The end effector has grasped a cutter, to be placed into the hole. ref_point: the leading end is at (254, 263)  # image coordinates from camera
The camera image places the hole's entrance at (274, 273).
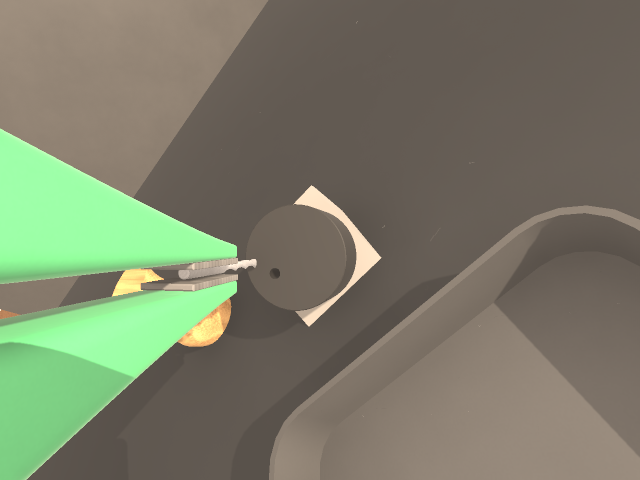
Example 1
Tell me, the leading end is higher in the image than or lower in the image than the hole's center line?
higher

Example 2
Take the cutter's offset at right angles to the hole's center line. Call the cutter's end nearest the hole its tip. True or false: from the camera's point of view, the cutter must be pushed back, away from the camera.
False

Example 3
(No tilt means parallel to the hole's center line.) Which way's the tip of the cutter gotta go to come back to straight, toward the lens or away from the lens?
Toward

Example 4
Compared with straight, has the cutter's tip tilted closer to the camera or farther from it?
Farther from the camera.
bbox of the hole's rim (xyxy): [269, 267, 280, 279]
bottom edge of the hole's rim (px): (275, 279)
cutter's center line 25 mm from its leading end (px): (230, 266)
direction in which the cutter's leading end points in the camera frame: [0.24, 0.00, 0.97]
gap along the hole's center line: 0.2 mm
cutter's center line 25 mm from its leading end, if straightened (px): (228, 265)
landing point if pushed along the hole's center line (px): (254, 263)
